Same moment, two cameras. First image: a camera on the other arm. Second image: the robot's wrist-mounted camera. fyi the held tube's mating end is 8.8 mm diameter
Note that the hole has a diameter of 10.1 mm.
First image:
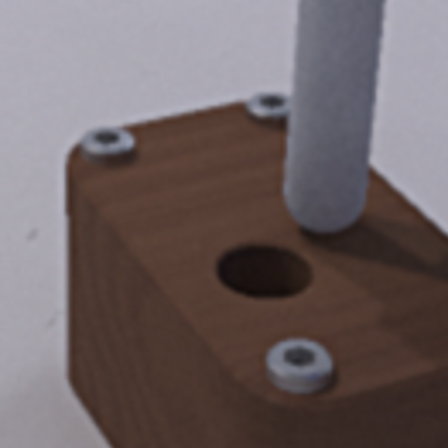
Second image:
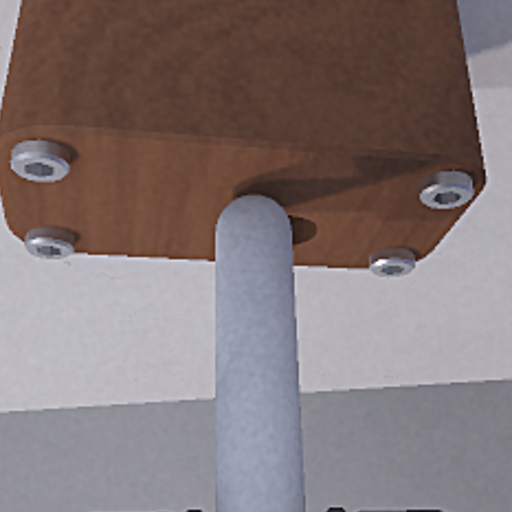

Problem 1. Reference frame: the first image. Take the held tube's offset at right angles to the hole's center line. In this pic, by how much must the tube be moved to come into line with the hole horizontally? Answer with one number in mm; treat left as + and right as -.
+5.7 mm
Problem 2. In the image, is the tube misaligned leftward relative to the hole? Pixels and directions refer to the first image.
No
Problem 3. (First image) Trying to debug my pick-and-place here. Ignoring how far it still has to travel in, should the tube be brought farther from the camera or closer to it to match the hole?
Closer
